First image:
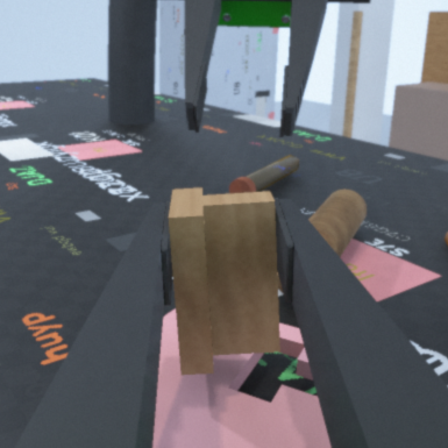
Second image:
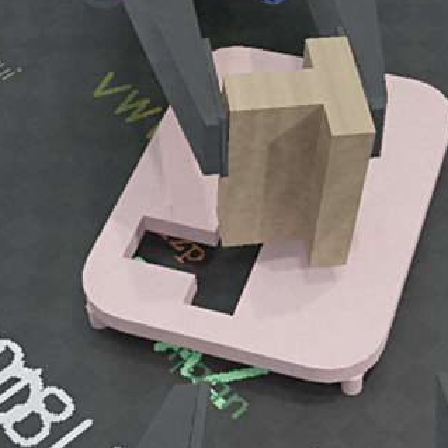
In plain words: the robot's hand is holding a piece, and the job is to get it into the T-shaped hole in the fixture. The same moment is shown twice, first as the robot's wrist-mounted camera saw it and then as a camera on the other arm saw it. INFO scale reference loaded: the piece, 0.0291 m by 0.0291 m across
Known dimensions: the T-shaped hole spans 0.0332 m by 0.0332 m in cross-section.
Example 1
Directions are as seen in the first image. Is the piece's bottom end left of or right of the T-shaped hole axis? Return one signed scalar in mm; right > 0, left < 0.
-21.7
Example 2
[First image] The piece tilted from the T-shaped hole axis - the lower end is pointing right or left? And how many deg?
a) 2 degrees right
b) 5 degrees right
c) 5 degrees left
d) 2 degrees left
b
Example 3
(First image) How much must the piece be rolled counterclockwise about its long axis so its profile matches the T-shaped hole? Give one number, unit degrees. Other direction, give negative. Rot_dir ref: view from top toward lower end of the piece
-28
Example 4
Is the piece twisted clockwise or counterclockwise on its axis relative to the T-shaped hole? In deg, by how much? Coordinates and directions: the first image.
Counterclockwise, 28 degrees
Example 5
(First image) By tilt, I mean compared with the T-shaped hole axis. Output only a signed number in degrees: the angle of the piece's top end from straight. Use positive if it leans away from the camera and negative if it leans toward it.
2
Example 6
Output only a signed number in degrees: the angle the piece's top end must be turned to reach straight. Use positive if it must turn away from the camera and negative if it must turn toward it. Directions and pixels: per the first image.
-2
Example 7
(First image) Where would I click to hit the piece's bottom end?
(229, 345)
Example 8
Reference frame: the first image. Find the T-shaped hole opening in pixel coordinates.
(300, 374)
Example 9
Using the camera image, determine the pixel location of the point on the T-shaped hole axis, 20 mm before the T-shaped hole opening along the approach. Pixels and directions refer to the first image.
(304, 315)
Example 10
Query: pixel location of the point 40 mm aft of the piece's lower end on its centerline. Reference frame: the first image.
(222, 219)
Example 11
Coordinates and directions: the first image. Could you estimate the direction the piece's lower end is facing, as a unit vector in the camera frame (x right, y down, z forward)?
[0.07, 0.97, 0.22]
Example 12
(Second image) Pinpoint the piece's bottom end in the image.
(277, 224)
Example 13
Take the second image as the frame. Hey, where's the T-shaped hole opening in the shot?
(192, 250)
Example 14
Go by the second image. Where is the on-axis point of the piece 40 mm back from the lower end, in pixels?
(291, 108)
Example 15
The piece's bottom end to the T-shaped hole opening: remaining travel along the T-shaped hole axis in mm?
8.2 mm
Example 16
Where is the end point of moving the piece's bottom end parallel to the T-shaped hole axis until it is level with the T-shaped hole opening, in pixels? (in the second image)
(277, 245)
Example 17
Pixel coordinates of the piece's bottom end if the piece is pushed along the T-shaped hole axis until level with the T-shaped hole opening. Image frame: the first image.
(228, 368)
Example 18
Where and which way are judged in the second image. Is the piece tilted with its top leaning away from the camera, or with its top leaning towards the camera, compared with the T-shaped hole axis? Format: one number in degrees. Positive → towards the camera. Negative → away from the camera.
2
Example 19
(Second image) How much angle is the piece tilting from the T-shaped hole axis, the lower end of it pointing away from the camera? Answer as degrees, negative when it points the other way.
2
